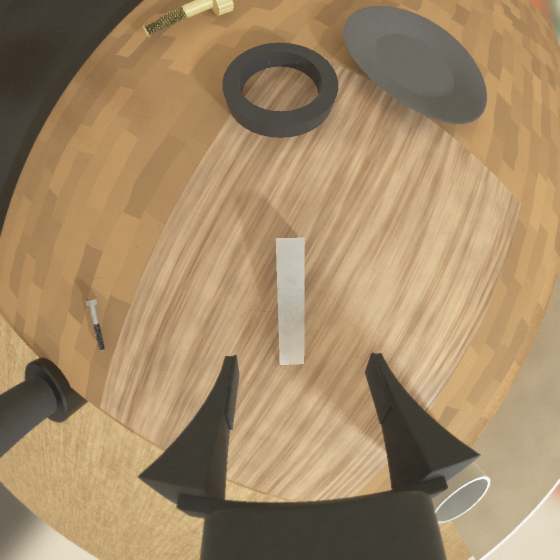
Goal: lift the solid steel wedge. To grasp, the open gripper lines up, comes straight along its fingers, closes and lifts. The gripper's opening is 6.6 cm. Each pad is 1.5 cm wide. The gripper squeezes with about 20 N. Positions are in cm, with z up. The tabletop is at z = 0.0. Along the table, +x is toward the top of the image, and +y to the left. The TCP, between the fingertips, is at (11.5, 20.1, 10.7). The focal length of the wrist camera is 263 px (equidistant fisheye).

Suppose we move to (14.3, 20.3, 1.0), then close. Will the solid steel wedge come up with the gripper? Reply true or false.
true

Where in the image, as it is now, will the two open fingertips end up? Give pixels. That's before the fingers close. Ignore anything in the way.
(251, 287) and (329, 287)

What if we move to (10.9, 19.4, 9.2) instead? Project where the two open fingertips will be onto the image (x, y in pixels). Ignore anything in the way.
(255, 364) and (370, 361)

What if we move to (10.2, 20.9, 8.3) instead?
(232, 368) and (341, 367)

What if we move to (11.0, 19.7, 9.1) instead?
(250, 362) and (365, 360)

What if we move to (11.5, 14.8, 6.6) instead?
(328, 339) and (416, 334)

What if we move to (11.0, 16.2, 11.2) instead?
(318, 378) and (433, 367)

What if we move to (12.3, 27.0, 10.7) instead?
(119, 342) and (232, 351)

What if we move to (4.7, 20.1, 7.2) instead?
(250, 430) and (341, 428)

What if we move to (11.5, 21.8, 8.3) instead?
(216, 348) and (328, 349)
